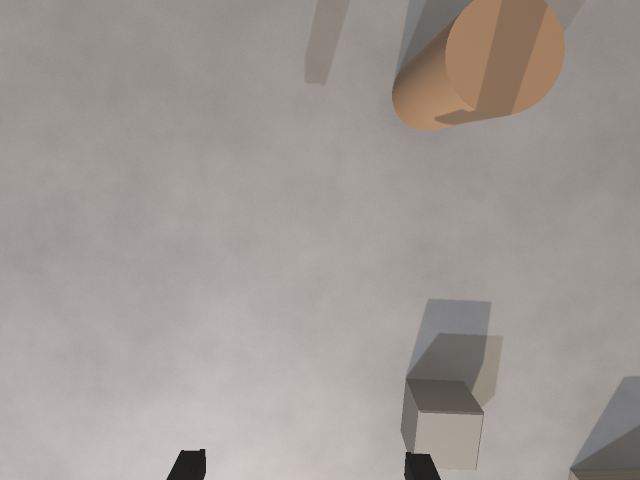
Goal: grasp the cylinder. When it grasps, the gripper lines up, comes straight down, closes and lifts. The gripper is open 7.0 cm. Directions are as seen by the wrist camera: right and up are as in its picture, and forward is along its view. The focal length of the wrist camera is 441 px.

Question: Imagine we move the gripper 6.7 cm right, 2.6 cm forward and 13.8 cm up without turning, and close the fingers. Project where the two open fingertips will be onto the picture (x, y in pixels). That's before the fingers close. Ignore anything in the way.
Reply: (384, 91) and (553, 96)

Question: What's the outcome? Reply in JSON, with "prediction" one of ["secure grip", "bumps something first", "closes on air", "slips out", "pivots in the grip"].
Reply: {"prediction": "secure grip"}

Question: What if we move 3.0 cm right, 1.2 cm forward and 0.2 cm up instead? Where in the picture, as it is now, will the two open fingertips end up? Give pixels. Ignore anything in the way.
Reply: (293, 438) and (477, 441)

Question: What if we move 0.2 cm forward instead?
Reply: (207, 457) and (403, 460)

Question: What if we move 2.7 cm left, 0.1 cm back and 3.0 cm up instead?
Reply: (127, 376) and (327, 380)

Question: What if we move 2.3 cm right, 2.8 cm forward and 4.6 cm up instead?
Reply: (279, 315) and (447, 319)
